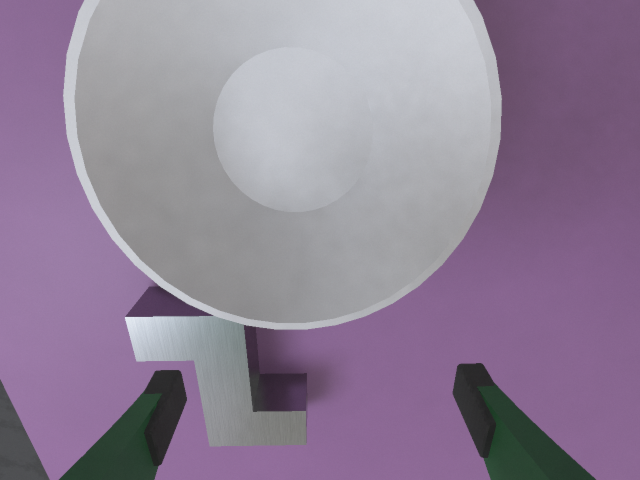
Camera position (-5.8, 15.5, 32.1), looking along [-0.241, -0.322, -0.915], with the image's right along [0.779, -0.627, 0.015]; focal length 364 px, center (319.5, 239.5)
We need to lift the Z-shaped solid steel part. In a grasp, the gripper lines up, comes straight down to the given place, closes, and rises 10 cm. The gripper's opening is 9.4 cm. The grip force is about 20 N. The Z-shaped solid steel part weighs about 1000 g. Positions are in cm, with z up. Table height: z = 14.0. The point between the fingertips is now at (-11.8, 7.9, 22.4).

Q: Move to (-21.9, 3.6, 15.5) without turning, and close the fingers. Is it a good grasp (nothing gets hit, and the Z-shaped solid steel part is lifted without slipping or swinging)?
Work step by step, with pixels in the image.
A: Open fingertips: (161, 417) and (310, 413)
Their height above the table: 1.5 cm
Way in: clear.
The fingers overlap it by 1.5 cm from their tips.
Width at the pads: 5.9 cm
Once gripped, the pads press on it head-on.
Weight: about 1000 g
Center of mass: (230, 367), 4.1 cm horizontally from the middle of where it's gripped
That's more twist than the pads can resist.
Answer: No.

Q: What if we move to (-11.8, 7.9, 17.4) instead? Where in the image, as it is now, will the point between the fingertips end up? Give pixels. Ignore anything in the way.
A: (318, 301)

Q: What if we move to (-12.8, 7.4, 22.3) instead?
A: (304, 400)

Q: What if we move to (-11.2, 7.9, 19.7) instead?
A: (329, 324)

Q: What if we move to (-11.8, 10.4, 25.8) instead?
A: (258, 427)

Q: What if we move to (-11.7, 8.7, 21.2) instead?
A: (307, 343)

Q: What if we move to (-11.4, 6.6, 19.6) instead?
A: (343, 345)

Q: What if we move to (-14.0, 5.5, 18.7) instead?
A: (312, 374)

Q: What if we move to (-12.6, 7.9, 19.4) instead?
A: (304, 337)
